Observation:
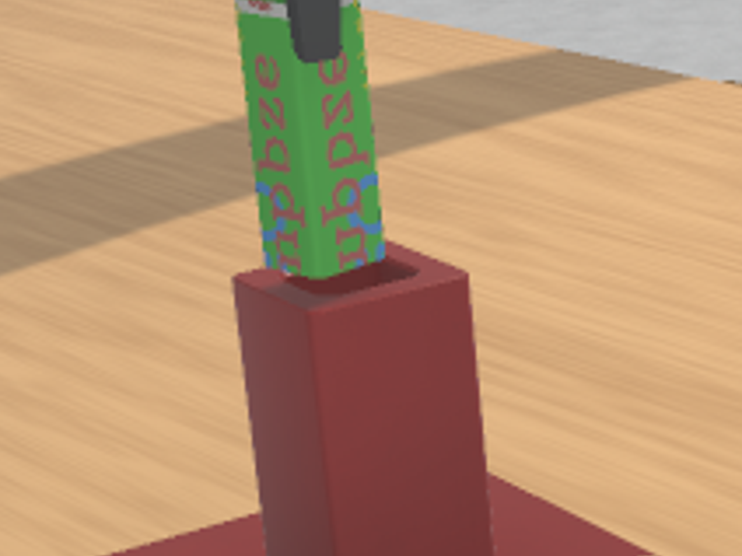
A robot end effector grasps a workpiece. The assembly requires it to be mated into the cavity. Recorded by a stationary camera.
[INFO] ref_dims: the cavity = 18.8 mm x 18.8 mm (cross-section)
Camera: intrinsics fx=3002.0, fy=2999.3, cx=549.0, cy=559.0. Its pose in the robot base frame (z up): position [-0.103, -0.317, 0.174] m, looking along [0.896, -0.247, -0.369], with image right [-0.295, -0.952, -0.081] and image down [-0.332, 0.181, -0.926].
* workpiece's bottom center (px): (325, 260)
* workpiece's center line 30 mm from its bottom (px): (306, 85)
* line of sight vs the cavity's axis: 74°
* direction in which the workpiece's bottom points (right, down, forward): [0.08, 0.93, 0.37]
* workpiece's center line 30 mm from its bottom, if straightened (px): (305, 85)
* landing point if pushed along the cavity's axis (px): (328, 286)

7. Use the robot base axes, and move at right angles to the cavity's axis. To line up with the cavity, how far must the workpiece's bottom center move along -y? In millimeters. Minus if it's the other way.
5.0

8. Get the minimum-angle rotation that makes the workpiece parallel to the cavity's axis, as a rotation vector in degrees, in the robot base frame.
[0, 0, 0]

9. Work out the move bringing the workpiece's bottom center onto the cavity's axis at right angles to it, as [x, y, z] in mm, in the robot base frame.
[5.6, -5.0, 0.0]

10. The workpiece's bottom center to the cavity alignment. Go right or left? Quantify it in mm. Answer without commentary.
right, 3.7 mm

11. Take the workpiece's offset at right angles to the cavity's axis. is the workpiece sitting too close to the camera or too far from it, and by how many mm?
too close to the camera, 6.5 mm

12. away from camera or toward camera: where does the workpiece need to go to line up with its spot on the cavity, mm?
away from camera, 6.5 mm
